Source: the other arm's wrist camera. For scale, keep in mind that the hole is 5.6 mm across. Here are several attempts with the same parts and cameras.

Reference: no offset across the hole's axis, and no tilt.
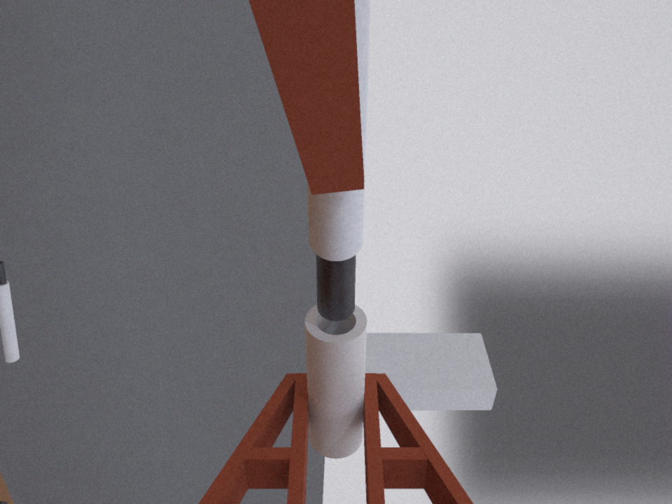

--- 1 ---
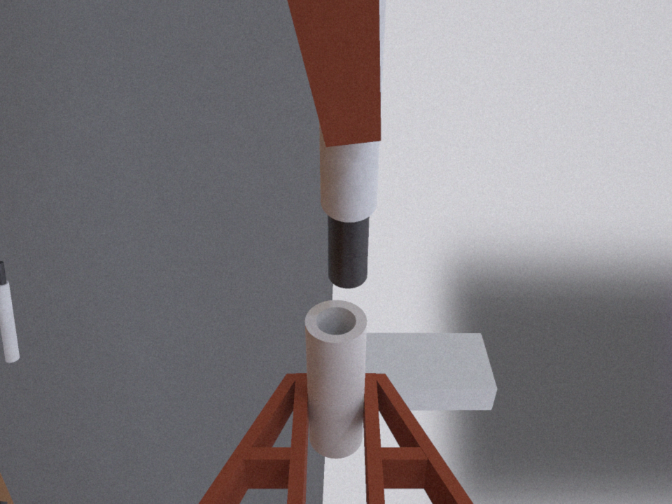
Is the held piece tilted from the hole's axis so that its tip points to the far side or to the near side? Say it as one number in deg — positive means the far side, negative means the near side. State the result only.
0
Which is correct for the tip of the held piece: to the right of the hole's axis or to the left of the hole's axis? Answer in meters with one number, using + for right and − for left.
0.002
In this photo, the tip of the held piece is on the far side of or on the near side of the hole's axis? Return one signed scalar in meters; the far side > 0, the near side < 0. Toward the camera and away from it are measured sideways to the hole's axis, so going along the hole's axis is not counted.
0.000
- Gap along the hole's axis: 0.008 m

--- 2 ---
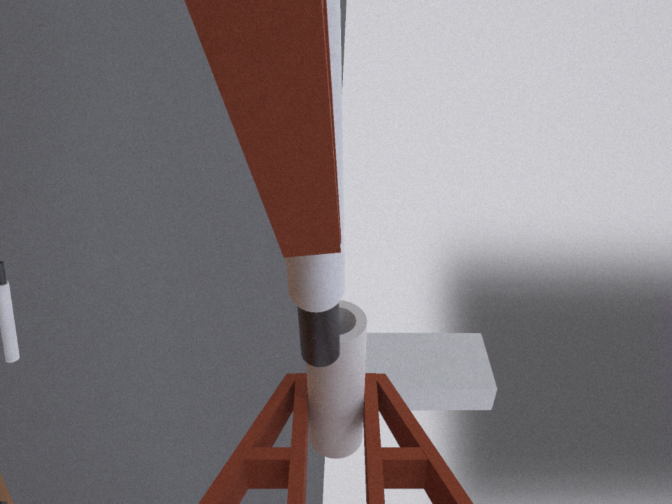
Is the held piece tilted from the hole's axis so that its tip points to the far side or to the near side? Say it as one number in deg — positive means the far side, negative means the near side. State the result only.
2
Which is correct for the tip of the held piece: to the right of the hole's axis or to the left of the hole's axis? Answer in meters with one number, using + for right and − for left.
-0.002
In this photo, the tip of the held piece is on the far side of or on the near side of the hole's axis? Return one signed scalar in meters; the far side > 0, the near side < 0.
-0.006
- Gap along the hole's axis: 0.000 m

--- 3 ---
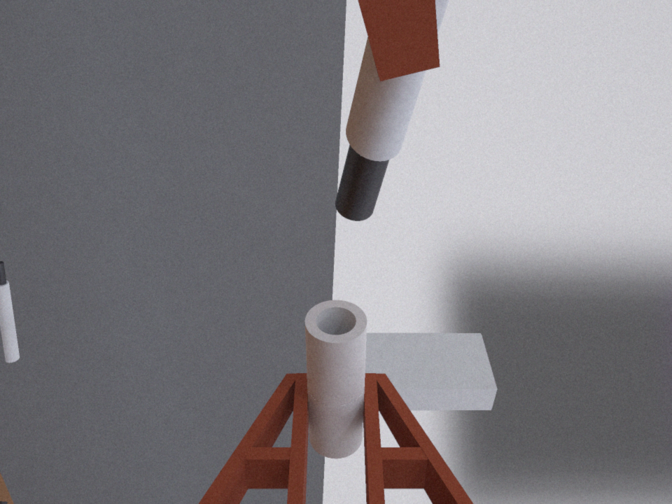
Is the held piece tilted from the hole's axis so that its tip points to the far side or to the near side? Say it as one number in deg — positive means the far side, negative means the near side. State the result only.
10
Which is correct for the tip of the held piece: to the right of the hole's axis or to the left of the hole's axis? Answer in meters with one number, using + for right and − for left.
0.002
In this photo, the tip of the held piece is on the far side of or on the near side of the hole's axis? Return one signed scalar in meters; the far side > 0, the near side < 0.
0.005
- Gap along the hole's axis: 0.016 m

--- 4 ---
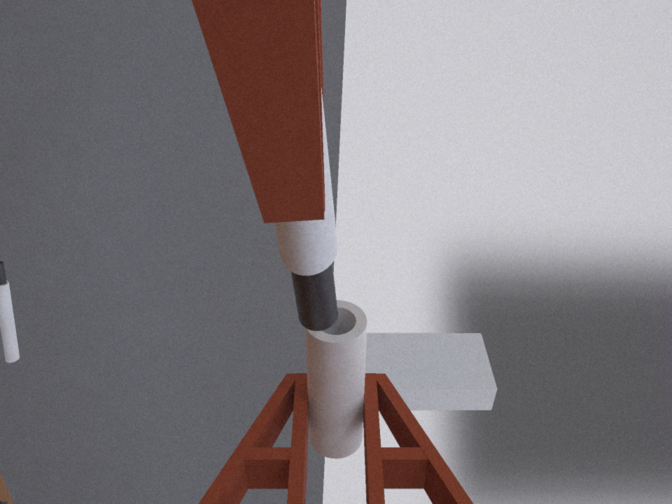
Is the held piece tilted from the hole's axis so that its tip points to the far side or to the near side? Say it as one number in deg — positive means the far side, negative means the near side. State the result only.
4
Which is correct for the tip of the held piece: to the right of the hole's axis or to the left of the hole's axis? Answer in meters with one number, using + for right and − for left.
-0.002
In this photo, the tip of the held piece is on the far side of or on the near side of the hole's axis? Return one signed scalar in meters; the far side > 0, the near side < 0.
-0.004
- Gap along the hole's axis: 0.005 m

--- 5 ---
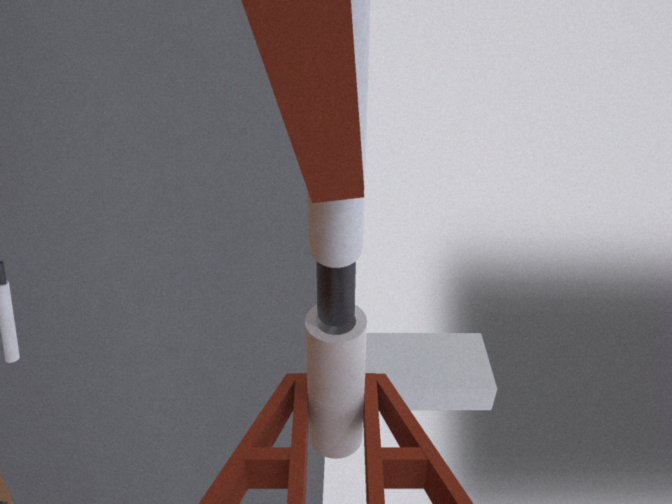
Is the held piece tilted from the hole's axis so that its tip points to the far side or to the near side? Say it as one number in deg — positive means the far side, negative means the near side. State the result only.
0
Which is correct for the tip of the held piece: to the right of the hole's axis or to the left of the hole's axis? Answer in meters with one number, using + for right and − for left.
0.000
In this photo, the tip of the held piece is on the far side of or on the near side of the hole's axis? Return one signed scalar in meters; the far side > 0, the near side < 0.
0.000
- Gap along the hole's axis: 0.001 m

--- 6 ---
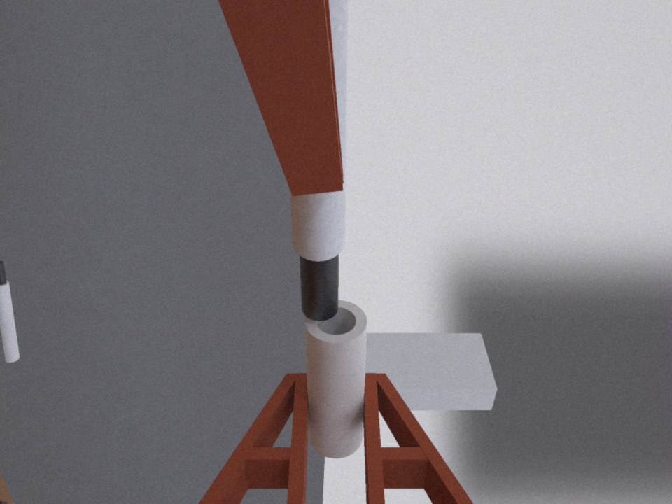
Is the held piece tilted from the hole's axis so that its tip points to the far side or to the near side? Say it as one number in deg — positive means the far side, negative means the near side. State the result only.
-1
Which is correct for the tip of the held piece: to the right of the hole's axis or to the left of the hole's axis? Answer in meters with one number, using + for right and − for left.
-0.002
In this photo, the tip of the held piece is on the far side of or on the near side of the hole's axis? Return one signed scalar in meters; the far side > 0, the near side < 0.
0.001
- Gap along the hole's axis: 0.001 m

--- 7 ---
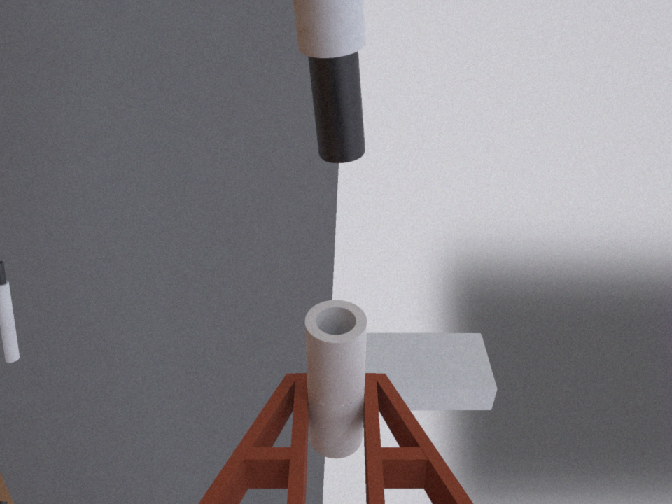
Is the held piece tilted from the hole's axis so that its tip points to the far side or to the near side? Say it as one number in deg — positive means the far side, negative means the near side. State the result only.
-6
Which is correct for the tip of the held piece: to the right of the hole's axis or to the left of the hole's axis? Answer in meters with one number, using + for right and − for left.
0.001
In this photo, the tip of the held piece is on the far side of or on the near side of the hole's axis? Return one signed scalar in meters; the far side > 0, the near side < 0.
-0.003
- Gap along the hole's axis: 0.028 m
